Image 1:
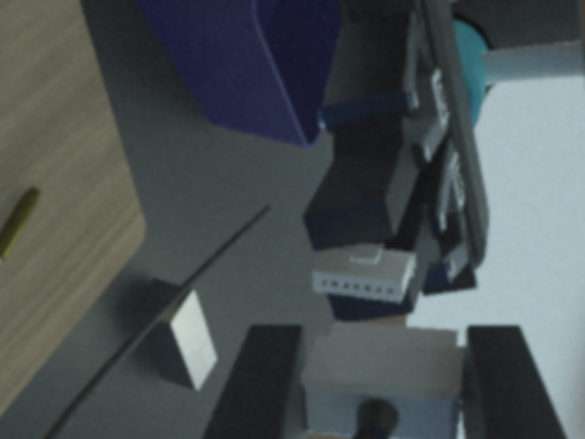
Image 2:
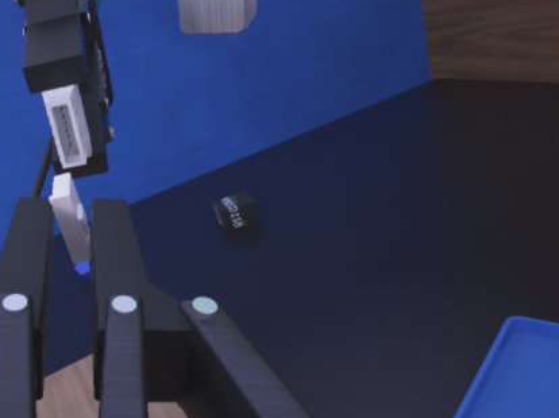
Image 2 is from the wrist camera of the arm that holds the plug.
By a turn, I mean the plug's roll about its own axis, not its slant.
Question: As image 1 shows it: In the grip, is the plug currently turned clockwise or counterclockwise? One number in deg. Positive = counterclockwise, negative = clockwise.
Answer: -18
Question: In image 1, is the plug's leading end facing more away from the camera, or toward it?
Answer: toward
